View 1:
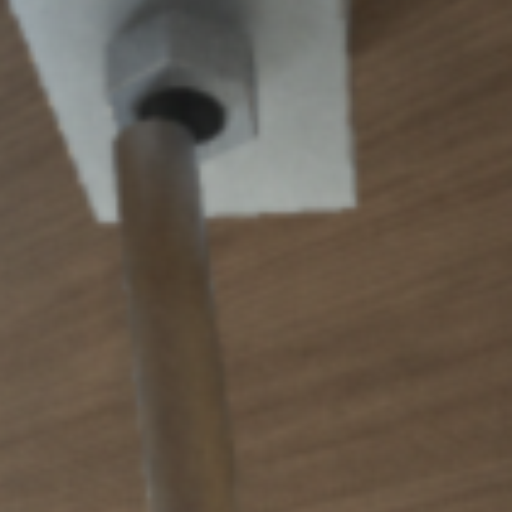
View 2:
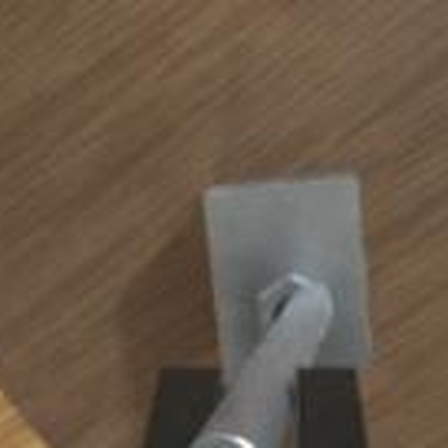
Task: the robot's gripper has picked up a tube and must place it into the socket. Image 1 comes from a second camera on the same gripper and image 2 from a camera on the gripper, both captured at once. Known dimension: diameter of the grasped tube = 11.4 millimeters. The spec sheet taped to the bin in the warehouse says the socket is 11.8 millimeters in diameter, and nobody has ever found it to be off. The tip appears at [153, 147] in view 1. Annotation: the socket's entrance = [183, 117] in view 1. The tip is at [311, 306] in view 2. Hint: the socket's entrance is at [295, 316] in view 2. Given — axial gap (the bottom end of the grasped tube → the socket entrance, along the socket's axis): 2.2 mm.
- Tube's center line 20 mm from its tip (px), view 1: [168, 278]
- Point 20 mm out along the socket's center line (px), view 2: [295, 333]
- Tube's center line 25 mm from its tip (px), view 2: [300, 327]
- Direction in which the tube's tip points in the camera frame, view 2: [0.12, -0.23, 0.96]
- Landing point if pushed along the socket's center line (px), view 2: [310, 305]
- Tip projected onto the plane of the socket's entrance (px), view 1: [154, 132]

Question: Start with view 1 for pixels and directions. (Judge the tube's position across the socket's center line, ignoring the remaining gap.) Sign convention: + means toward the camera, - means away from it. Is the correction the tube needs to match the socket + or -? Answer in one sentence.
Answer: The correction is +.

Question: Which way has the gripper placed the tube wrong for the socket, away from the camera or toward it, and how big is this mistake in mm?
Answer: Away from the camera, 3.5 mm.

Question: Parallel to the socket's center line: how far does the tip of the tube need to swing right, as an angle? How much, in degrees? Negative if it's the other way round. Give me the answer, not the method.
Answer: 7

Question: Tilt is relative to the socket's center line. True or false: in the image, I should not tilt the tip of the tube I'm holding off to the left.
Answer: True
